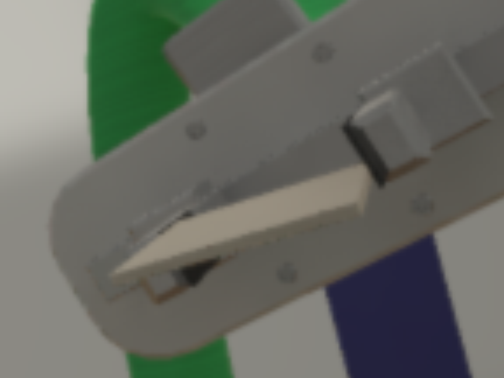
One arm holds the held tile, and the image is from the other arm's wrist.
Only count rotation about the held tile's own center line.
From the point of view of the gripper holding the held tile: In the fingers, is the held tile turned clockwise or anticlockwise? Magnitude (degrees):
Anticlockwise, 13°
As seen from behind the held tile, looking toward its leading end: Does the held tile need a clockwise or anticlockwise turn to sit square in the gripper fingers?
Clockwise
